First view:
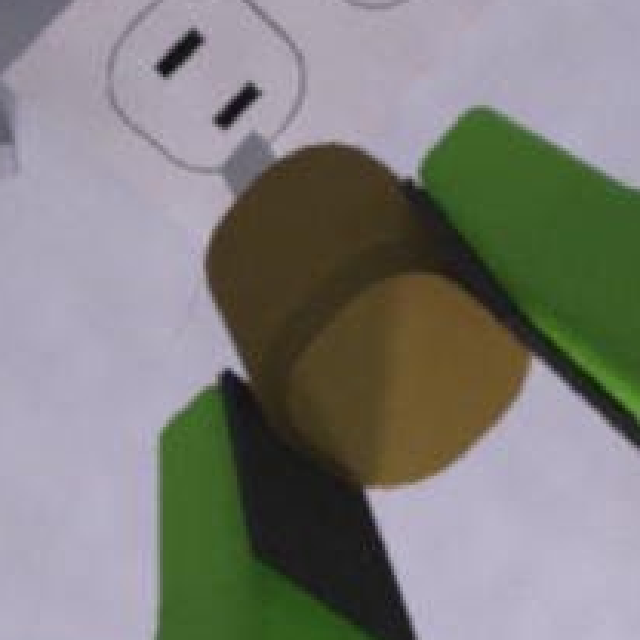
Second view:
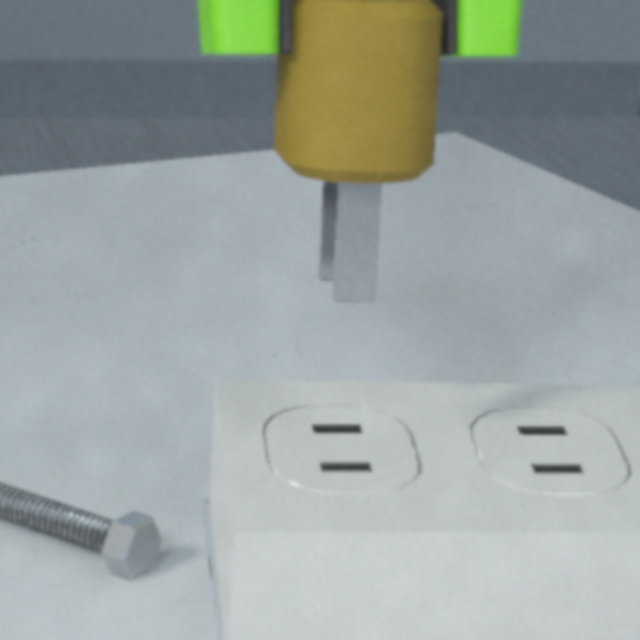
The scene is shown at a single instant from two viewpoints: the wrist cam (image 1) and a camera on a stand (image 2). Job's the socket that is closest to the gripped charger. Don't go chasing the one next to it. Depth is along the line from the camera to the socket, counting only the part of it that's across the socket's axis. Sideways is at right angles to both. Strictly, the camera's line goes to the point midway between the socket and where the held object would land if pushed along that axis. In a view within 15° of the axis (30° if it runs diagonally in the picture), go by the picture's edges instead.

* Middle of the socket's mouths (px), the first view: [209, 80]
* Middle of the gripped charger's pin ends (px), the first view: [276, 181]
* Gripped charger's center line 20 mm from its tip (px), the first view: [325, 256]
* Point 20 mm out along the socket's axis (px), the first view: [261, 148]
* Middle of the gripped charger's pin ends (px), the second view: [346, 290]
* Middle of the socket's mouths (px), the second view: [341, 447]
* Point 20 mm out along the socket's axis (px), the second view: [350, 331]
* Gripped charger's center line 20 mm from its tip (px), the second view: [352, 161]
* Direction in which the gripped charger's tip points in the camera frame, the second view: [-0.05, 0.98, 0.21]
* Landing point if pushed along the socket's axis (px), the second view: [334, 447]
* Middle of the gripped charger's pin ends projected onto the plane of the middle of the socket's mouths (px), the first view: [204, 86]
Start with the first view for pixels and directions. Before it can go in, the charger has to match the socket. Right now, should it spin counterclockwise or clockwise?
clockwise
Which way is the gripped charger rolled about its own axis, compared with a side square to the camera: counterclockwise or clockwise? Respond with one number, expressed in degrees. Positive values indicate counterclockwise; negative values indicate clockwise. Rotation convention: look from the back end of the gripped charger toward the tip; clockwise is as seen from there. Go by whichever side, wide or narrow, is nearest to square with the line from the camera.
+15
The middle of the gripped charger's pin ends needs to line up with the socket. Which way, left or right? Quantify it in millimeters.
Right, 1.1 mm
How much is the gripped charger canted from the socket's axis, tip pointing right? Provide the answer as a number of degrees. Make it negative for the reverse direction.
+2
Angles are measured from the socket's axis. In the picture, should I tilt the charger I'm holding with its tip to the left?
Yes
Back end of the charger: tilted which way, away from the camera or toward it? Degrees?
Toward the camera, 10°
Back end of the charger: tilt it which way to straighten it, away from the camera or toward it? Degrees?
Away from the camera, 10°
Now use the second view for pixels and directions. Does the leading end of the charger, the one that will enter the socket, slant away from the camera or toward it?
toward
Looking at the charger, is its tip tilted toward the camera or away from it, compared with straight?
toward
